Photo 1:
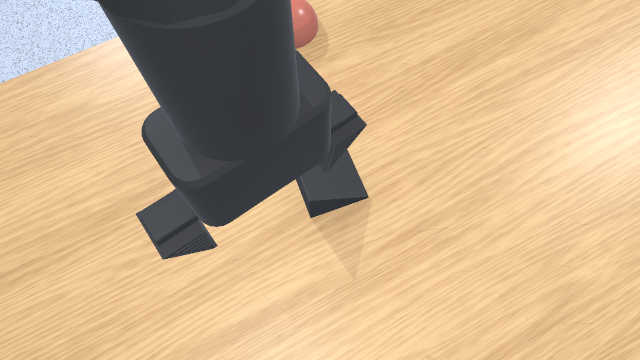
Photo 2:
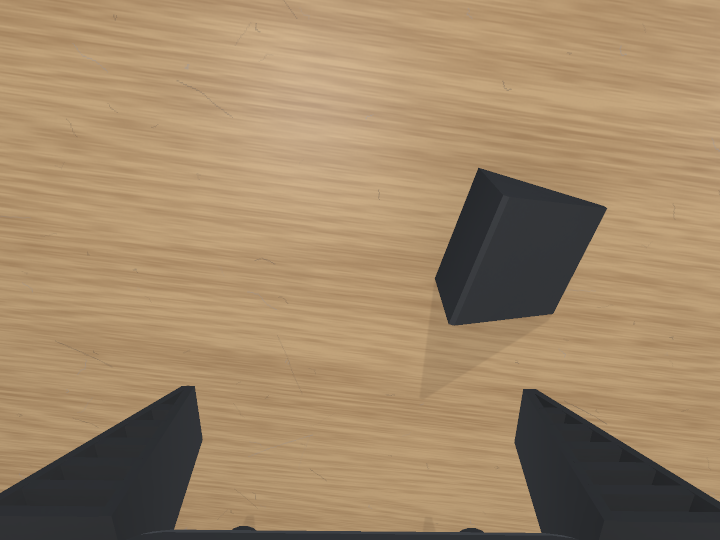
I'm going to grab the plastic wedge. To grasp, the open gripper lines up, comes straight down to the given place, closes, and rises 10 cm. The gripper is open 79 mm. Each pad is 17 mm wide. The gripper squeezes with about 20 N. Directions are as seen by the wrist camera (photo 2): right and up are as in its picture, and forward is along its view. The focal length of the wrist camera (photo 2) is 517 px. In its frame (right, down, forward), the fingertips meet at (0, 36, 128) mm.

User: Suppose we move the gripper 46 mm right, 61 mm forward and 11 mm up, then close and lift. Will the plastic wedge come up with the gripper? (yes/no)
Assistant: no

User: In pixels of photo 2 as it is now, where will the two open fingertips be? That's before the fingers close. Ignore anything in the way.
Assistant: (377, 336) and (593, 338)

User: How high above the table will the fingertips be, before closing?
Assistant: 23 mm
